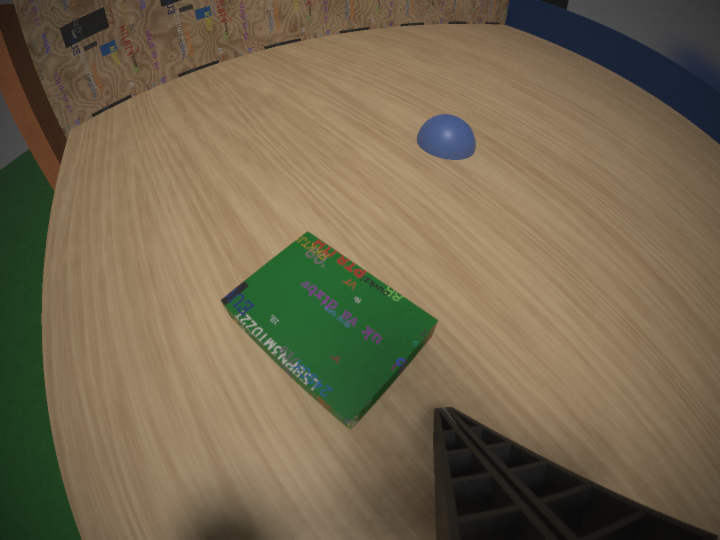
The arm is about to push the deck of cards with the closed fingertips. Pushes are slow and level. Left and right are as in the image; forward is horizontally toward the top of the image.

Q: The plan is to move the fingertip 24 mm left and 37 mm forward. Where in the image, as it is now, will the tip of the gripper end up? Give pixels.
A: (385, 349)

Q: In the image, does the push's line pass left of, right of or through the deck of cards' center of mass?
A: Right of it

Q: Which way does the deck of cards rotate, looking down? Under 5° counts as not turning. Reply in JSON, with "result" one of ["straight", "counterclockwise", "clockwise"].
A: {"result": "counterclockwise"}

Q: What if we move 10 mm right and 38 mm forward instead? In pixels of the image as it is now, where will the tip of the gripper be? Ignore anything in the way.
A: (453, 345)

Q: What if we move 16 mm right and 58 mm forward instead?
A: (460, 309)

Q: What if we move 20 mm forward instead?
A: (438, 382)
